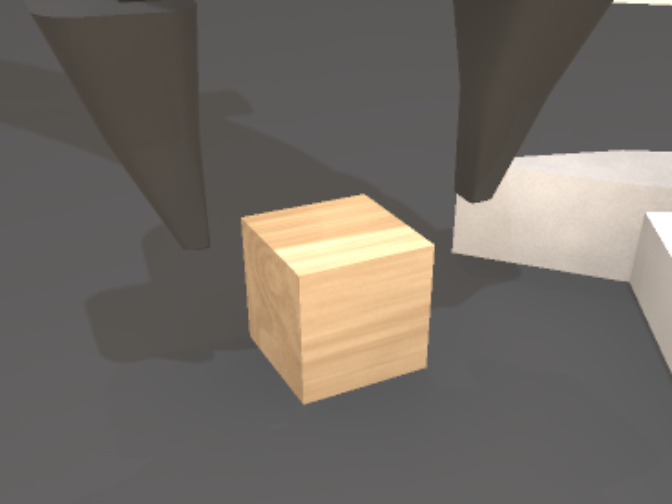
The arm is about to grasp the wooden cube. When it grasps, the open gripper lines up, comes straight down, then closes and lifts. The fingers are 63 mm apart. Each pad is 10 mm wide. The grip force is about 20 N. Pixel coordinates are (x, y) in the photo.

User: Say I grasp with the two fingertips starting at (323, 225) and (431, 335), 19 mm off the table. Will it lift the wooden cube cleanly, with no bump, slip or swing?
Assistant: Yes
